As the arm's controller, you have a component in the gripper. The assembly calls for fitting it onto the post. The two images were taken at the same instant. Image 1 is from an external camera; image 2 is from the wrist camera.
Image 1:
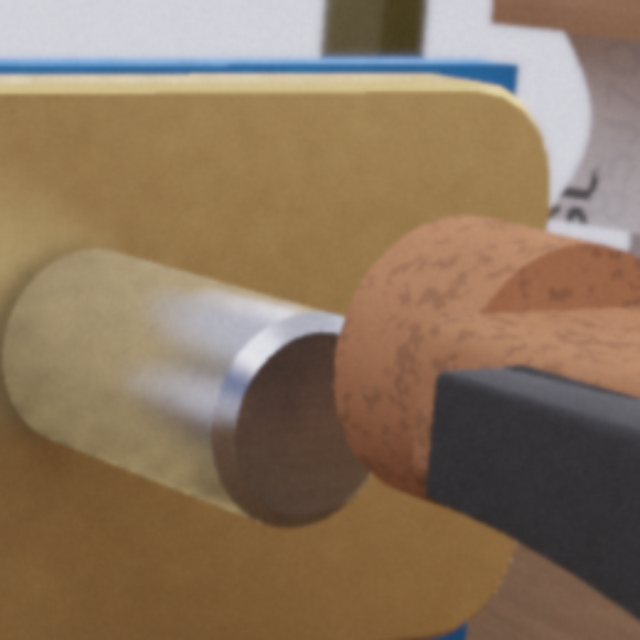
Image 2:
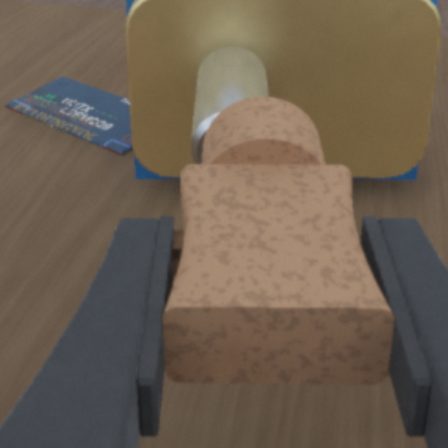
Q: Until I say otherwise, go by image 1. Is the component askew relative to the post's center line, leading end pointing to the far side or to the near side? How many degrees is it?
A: far side, 0.4°
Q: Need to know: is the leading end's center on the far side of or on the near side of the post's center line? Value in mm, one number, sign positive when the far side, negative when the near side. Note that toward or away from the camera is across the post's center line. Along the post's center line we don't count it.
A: +3
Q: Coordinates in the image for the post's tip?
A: x=312, y=424
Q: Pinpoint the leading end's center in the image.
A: x=448, y=356
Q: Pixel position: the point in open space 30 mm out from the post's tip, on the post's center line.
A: x=552, y=505
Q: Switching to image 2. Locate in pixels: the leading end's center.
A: x=261, y=148
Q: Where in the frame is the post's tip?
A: x=233, y=151
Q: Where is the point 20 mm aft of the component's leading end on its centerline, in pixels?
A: x=266, y=214
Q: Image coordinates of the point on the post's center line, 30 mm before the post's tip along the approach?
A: x=234, y=251
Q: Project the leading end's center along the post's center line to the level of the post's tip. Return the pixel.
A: x=259, y=121
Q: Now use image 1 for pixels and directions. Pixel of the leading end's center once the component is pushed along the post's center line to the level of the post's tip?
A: x=373, y=335
